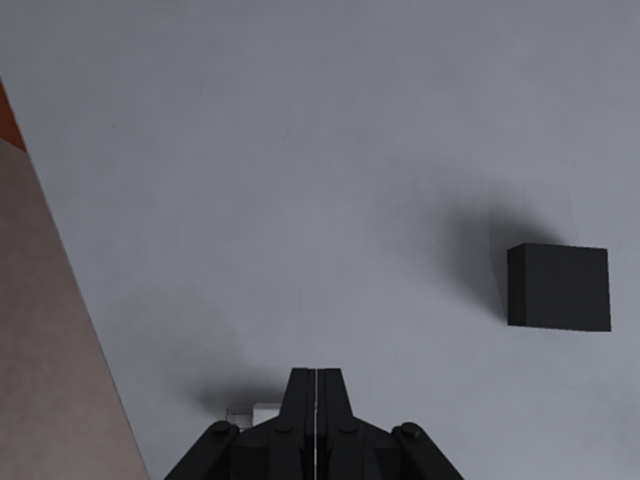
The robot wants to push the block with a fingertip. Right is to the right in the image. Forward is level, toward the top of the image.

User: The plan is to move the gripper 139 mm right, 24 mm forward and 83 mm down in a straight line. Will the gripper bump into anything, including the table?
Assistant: No
